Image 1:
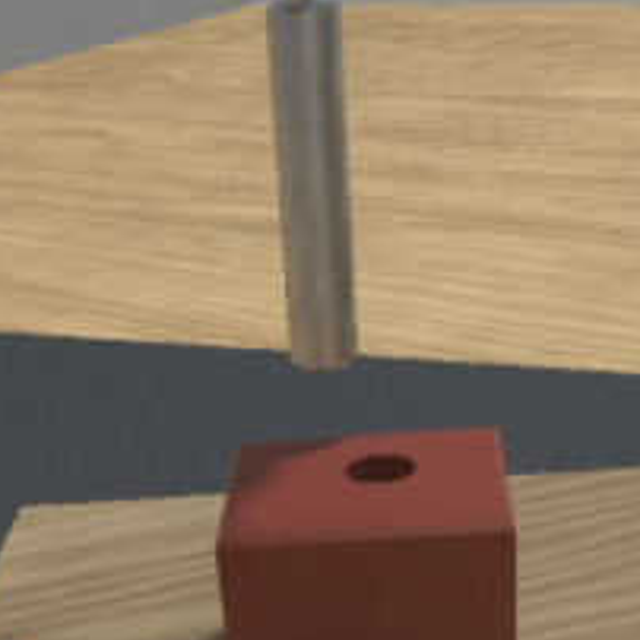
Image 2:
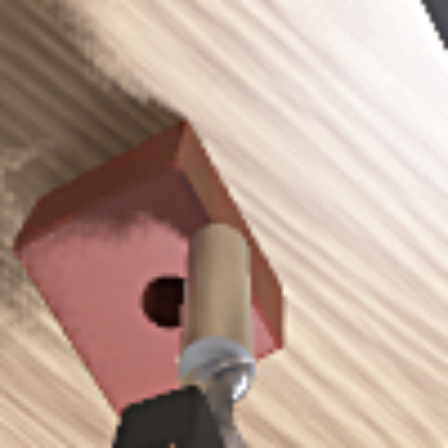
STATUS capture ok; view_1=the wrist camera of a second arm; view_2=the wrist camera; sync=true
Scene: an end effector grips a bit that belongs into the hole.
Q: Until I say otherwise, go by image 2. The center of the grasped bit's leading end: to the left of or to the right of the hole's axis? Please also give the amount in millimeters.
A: Right, 5.6 mm

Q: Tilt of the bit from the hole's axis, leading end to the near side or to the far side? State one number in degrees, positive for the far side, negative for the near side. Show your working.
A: If it were straight, the bit would be seen about 19° from end-on
It's seen about 19° from end-on
Its rear end leans 19 - 19 = 0°
Answer: 0

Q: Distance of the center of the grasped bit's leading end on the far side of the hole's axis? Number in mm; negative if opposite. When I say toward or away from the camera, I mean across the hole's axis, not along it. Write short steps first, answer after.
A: Image 2: leading end at [217, 251], hole at [170, 302]
Image 1: leading end at [324, 362], hole at [380, 468]
Let g be the gap along the axis, d the offset away from image 2's camera, and s the offset to the right in image 2
s ≈ 5.6 mm
In image 2 it looks -8.2 mm out along the axis: 0.37 g + 0.93 d - 0.04 s = -8.2
In image 1 it looks 13.6 mm out along the axis: 0.92 g - 0.25 d + 0.31 s = 13.6
Solving: g = 9.5 mm, d = -12.4 mm
Answer: -12.4
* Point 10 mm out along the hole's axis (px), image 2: [164, 328]
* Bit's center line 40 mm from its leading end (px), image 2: [215, 371]
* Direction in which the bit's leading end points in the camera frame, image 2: [-0.04, -0.33, 0.94]
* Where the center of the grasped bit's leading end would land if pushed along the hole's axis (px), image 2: [220, 229]
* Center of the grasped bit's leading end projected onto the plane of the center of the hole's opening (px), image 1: [330, 433]
